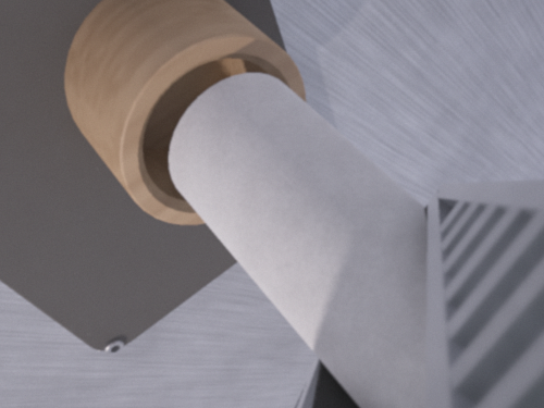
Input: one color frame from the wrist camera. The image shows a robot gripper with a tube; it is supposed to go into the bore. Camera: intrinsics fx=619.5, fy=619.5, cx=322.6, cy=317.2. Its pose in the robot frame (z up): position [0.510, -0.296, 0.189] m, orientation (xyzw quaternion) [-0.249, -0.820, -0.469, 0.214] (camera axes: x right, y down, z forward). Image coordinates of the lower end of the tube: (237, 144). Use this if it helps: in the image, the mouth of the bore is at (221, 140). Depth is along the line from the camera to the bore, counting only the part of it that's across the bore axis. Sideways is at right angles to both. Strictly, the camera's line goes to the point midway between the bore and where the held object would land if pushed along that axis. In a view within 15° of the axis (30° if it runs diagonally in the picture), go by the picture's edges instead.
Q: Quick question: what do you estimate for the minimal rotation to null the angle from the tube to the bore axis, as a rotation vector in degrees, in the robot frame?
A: [0, 0, 0]

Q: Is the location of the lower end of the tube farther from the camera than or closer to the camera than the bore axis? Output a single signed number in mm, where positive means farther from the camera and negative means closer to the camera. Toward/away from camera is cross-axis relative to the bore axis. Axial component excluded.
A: -0.7

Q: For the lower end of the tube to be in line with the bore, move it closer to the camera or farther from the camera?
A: Farther

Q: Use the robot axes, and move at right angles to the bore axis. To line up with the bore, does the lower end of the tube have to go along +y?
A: Yes

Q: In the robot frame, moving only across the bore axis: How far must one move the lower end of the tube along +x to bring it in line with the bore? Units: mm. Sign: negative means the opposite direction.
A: +1.7

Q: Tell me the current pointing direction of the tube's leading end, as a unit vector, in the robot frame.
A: [0.00, 0.00, -1.00]

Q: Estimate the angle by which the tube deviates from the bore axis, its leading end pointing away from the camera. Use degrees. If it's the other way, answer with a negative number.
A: 0

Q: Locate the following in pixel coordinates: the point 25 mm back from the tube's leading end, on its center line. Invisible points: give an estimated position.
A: (301, 210)

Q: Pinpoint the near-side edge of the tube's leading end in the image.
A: (195, 100)

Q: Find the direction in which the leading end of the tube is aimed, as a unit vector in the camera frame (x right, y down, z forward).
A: [-0.58, -0.66, 0.47]

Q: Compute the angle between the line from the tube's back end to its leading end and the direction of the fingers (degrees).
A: 49

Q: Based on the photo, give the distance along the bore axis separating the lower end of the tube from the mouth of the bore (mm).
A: 5.1

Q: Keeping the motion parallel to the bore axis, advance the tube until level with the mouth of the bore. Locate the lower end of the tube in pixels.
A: (225, 132)

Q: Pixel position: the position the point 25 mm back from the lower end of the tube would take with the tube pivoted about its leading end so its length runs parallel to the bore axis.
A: (301, 210)
